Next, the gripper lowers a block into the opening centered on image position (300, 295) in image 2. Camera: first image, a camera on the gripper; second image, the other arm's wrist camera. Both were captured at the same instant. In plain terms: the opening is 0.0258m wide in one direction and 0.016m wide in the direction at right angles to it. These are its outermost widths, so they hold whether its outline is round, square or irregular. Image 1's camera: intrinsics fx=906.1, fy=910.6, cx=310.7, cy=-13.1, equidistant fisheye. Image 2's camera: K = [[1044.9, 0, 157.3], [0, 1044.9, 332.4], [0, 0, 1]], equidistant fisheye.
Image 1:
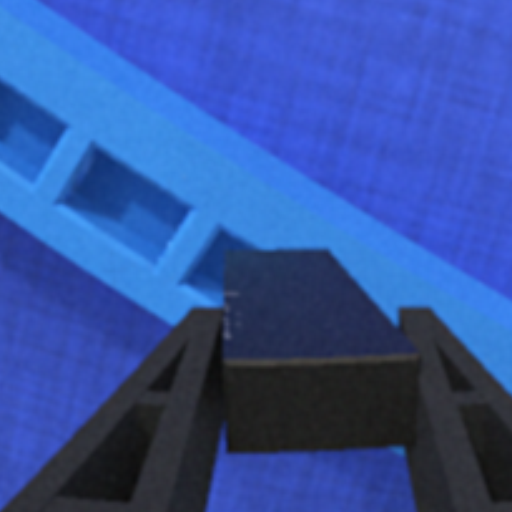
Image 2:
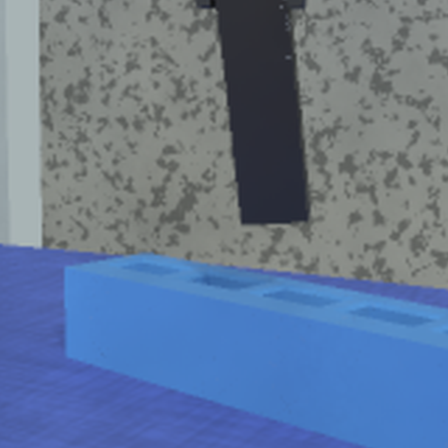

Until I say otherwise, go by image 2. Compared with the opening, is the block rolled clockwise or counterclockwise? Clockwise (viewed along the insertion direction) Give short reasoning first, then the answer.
Across its leading end, its midline runs from [244, 221] to [308, 217]
Matched to the opening, that would run from [251, 216] to [301, 223]
So it's rolled about 33° counterclockwise
Answer: counterclockwise

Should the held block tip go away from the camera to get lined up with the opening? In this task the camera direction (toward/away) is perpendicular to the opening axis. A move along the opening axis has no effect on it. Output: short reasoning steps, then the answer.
Image 2: leading end at [276, 219], opening at [300, 295]
Image 1: leading end at [276, 274], opening at [250, 288]
Let g be the gap along the axis, d the offset away from image 2's camera, and s the offset to the right in image 2
s ≈ -8.0 mm
In image 2 it looks 22.5 mm out along the axis: 0.98 g + 0.21 d = 22.5
In image 1 it looks -3.7 mm out along the axis: 0.33 g + 0.9 d + 0.28 s = -3.7
Solving: g = 25.3 mm, d = -10.9 mm
Answer: yes

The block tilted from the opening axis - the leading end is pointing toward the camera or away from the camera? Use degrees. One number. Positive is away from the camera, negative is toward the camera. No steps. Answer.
8
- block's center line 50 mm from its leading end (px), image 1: [295, 329]
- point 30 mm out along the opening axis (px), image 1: [240, 337]
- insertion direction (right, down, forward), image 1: [0.00, 0.00, 1.00]
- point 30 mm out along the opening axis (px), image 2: [302, 200]
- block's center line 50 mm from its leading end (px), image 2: [259, 54]
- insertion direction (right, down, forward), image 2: [0.00, 0.97, 0.25]
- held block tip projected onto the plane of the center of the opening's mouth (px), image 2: [274, 302]
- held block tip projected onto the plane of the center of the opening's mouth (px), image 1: [280, 239]

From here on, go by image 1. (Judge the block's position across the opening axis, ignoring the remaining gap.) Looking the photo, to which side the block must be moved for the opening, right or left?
Left

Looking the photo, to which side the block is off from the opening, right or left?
Right
